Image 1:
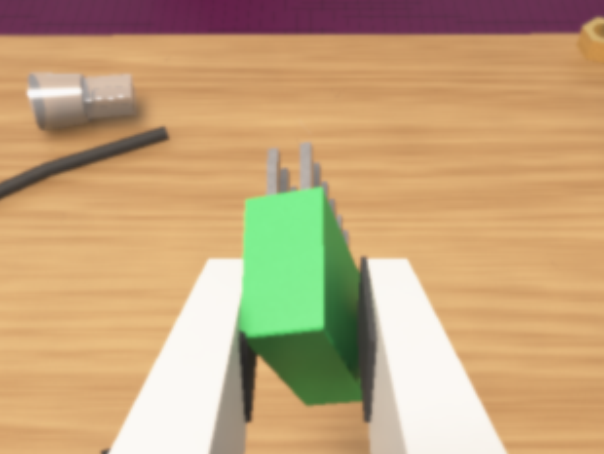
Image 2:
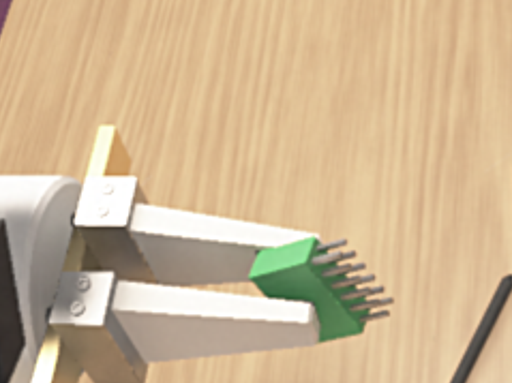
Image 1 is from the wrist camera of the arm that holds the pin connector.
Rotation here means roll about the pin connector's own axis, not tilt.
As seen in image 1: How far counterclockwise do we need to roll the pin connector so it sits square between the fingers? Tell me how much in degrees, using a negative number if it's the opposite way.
-15
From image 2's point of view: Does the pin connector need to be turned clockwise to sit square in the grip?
No
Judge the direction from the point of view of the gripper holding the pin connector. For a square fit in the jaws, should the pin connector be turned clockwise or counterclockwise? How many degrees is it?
15° clockwise
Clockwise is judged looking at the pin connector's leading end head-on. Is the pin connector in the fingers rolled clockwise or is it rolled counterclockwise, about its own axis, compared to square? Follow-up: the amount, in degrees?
15° clockwise
